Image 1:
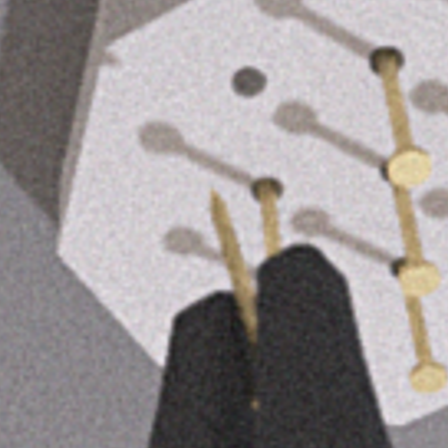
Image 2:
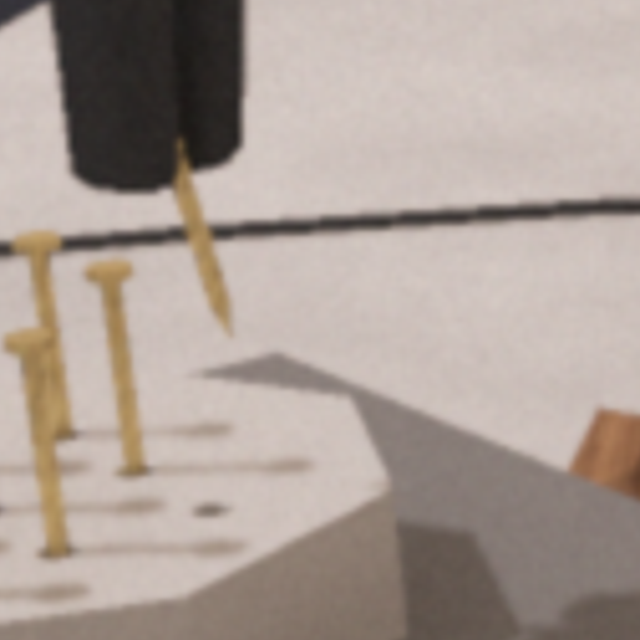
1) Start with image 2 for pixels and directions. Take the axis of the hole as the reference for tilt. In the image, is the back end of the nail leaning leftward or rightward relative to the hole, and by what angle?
Leftward, 11°
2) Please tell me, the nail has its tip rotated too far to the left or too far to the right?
Too far to the right.
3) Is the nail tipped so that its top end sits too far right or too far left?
left
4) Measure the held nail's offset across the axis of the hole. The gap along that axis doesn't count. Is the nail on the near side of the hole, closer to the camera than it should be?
No
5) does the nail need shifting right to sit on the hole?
no
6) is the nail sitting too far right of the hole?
yes
